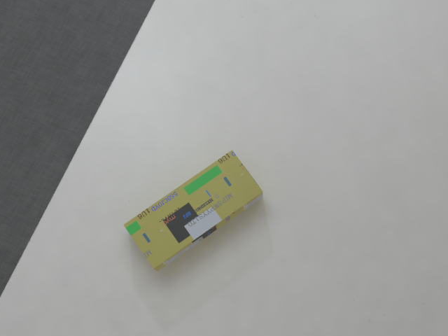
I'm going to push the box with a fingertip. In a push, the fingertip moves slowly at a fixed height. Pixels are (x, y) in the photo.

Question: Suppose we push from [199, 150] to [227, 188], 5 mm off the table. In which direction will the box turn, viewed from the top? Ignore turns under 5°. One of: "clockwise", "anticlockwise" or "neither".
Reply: clockwise
